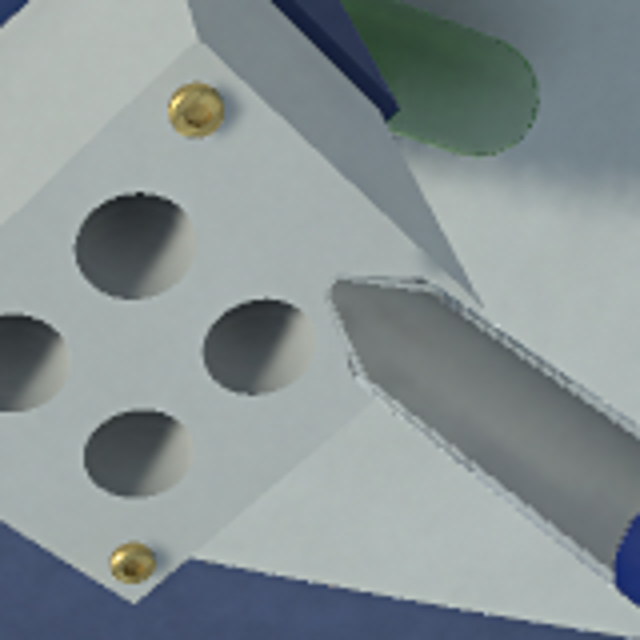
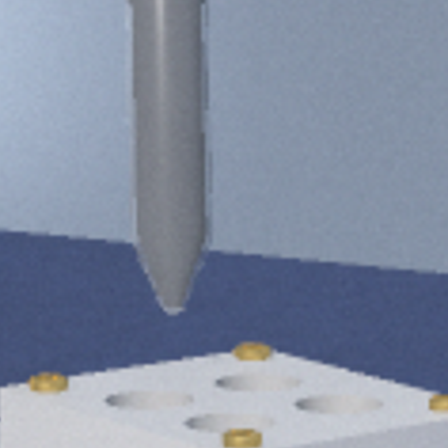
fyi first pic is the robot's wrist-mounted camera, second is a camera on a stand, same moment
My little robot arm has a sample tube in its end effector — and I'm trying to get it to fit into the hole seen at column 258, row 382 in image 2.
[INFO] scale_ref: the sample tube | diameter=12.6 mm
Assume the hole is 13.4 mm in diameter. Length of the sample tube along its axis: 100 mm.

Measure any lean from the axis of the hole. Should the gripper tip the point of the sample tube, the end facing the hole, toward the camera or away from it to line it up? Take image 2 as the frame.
Away from it
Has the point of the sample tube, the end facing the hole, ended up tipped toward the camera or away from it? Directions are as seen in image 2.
Toward the camera
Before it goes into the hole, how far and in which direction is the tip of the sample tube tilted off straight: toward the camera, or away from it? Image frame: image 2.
22° toward the camera
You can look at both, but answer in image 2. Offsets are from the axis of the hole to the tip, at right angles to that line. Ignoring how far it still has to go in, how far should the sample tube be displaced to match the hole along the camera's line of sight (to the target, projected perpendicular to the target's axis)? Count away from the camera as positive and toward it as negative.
-8.1 mm
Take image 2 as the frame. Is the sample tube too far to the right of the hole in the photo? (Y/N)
N
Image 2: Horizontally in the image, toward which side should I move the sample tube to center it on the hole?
The right.
